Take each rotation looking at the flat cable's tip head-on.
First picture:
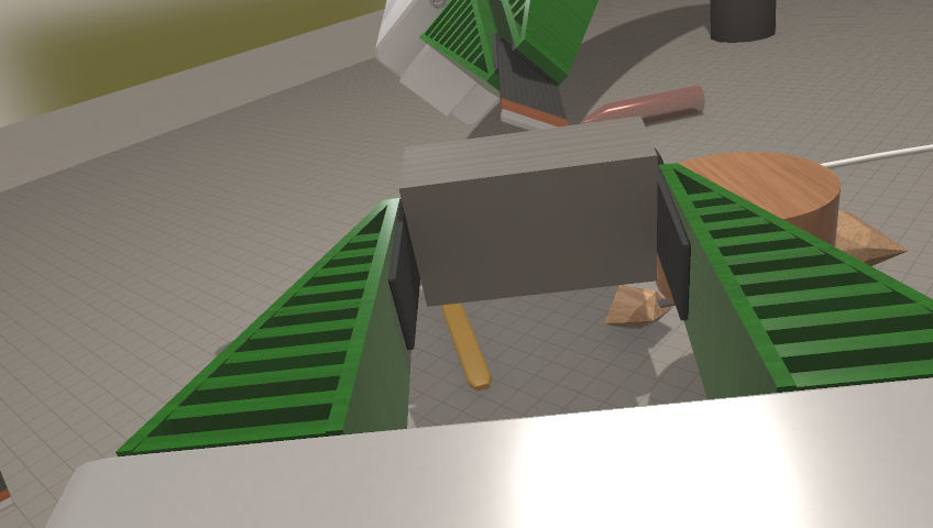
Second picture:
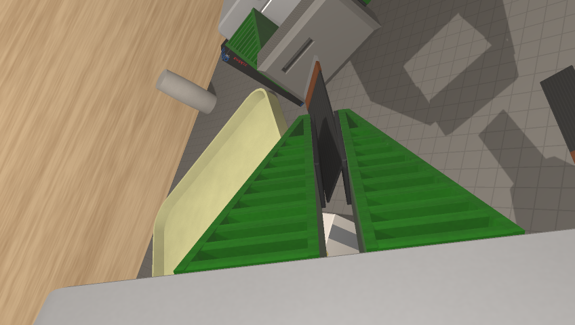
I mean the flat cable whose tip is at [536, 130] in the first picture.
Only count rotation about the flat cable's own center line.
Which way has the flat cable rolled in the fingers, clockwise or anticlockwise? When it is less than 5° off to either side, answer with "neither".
Anticlockwise
